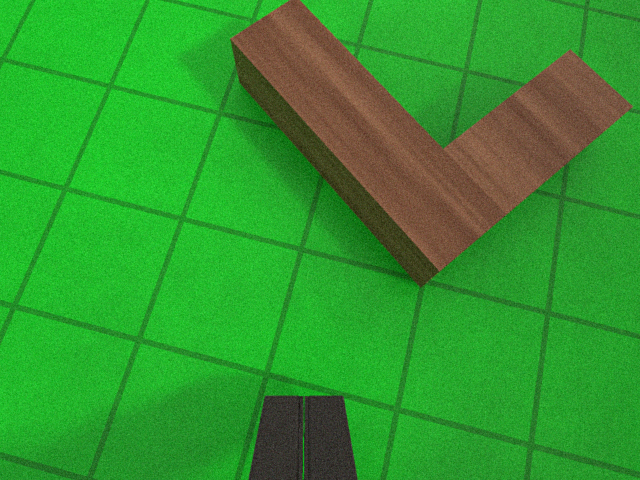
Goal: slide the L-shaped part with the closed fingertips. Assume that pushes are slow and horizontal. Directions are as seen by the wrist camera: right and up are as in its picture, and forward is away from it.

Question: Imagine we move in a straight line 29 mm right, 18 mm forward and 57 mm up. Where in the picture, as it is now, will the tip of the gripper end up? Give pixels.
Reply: (428, 151)

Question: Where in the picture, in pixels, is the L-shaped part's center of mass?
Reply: (419, 142)

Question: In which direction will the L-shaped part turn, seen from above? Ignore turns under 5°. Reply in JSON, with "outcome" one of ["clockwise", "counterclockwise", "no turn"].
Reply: {"outcome": "counterclockwise"}
